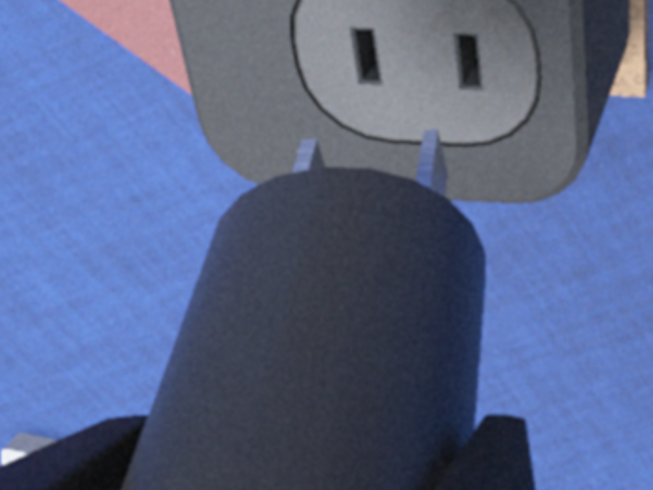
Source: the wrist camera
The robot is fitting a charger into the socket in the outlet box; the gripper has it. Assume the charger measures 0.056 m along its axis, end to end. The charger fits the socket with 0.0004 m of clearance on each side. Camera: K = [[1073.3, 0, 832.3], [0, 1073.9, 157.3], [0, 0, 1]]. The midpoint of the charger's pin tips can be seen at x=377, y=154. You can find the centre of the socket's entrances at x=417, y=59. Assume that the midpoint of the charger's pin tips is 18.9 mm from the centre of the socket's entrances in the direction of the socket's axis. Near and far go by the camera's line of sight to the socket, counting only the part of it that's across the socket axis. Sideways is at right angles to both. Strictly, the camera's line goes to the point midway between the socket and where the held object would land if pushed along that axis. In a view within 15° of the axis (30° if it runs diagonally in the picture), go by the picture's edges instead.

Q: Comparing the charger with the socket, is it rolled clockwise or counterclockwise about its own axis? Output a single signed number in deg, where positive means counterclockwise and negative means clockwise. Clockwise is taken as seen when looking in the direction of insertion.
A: +2.5

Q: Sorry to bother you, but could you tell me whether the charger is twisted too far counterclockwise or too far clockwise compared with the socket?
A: Counterclockwise

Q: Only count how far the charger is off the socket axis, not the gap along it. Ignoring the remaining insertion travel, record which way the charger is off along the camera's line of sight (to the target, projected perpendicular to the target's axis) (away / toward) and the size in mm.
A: Away, 2 mm

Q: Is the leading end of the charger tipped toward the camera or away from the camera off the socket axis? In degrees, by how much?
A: 1.5° toward

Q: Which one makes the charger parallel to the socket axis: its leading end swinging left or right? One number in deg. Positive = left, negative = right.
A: -14.2

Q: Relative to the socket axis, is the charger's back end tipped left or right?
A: right

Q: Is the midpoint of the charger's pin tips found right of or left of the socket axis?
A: right

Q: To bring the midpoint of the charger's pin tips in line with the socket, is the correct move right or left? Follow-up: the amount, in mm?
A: 3 mm left

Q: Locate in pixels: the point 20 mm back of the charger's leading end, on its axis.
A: x=351, y=281

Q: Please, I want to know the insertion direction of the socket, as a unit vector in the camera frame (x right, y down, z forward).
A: [-0.02, -0.49, 0.87]

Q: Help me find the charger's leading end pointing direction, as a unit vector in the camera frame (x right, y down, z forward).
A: [-0.19, -0.63, 0.76]

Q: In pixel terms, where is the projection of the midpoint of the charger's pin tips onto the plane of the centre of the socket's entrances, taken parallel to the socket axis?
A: x=428, y=83

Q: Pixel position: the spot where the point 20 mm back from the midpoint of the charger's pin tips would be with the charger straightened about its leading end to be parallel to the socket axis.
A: x=305, y=254

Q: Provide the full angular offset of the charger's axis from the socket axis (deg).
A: 14.3
